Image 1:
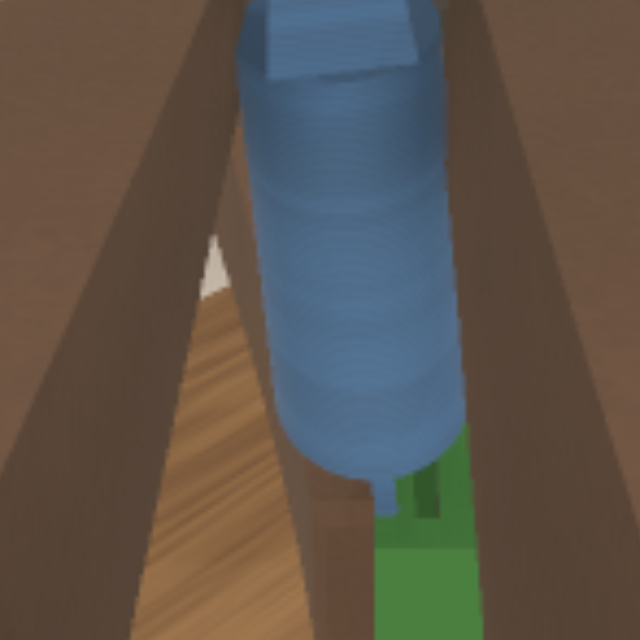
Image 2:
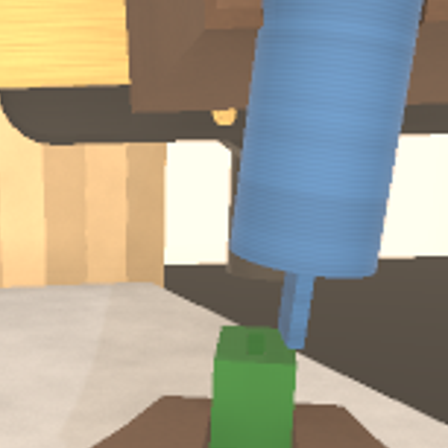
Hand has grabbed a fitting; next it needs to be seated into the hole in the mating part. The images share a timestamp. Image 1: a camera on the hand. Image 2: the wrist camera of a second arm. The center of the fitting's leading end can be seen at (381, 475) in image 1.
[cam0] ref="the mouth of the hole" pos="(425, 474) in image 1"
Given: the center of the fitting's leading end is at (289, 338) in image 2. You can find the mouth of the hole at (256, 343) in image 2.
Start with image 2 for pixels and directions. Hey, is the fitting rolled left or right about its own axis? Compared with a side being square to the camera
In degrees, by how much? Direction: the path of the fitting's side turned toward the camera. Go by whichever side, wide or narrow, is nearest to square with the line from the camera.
Right, 9 degrees

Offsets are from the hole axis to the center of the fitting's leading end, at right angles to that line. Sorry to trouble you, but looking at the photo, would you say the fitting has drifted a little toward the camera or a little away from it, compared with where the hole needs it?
away

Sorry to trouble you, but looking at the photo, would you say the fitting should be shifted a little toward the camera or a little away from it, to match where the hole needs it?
toward

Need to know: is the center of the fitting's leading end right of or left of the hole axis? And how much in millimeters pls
Right, 3.9 mm

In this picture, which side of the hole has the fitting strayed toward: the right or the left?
It has strayed toward the right.

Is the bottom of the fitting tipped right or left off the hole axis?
Left

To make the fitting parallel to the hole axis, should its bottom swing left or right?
Right

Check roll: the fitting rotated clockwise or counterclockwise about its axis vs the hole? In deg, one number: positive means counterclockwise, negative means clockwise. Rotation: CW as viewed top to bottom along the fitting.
5
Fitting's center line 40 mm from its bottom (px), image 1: (338, 59)
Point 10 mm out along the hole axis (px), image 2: (261, 259)
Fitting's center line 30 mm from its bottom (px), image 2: (329, 71)
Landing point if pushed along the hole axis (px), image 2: (289, 343)
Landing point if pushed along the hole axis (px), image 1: (381, 481)
